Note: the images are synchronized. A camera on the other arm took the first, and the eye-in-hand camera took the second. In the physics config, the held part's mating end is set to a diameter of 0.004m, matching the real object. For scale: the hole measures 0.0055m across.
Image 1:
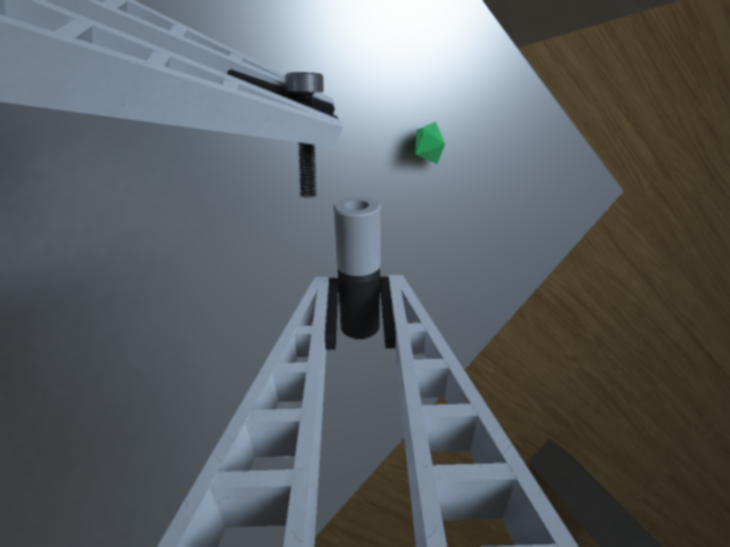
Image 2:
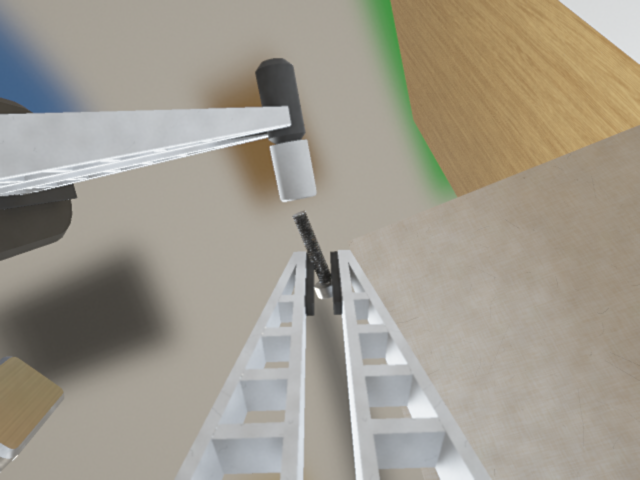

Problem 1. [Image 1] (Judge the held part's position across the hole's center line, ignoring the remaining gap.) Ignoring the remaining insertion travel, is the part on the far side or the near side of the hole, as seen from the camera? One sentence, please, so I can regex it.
It is on the near side.
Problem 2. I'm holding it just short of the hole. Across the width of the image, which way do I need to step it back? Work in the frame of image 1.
To the right.
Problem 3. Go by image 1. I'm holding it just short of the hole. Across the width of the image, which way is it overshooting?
To the left.
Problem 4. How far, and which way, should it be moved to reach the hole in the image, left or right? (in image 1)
10.6 mm right
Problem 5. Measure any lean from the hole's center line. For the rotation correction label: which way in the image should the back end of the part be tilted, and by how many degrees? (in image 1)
Left, 2°
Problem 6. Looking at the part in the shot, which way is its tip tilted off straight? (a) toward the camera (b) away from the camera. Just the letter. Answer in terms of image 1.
a
